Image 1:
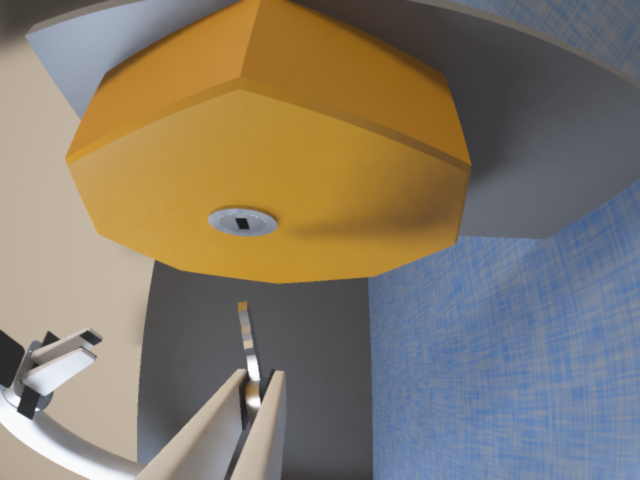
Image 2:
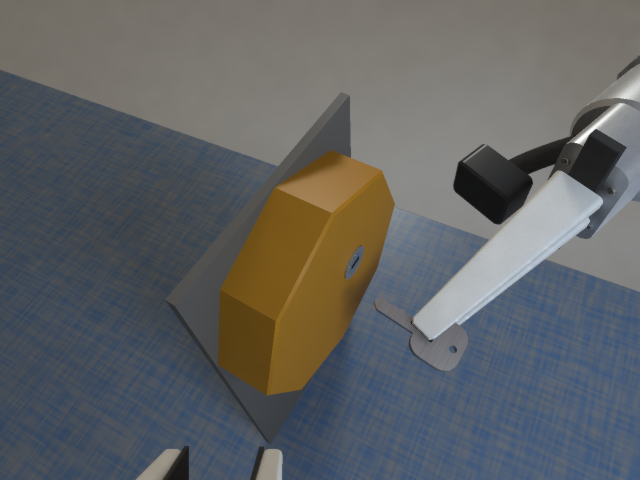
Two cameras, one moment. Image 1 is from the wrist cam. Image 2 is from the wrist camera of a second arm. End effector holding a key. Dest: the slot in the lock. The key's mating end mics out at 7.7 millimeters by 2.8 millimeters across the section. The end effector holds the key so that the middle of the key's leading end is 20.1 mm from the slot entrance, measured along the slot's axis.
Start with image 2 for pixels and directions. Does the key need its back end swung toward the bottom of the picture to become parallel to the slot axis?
no
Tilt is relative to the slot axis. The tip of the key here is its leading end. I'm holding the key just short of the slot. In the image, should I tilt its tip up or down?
Down
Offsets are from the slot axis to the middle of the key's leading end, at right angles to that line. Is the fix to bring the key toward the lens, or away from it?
Away from the lens, 7.1 mm.
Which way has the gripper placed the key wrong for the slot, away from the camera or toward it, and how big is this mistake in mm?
Toward the camera, 7.1 mm.
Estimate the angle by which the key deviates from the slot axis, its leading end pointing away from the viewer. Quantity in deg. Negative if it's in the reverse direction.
-10
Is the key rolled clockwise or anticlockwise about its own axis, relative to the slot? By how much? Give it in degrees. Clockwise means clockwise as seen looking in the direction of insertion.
4° anticlockwise
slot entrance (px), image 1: x=242, y=223
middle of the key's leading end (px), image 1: x=243, y=302
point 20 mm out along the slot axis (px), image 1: x=236, y=292
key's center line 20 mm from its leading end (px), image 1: x=254, y=365
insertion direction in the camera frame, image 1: [0.00, -0.94, 0.35]
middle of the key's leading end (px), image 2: x=375, y=300
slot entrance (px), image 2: x=355, y=262
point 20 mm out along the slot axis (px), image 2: x=388, y=278
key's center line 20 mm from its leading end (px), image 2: x=408, y=322
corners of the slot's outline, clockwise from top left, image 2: x=358, y=255, x=358, y=258, x=351, y=270, x=351, y=267
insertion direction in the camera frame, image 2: [-0.85, -0.40, 0.34]
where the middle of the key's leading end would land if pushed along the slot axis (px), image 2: x=341, y=283
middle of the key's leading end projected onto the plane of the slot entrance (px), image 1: x=247, y=241
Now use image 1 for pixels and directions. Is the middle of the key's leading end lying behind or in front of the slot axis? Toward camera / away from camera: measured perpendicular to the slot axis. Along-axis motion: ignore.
behind
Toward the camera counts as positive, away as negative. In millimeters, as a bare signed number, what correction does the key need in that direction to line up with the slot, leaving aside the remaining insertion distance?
14.7
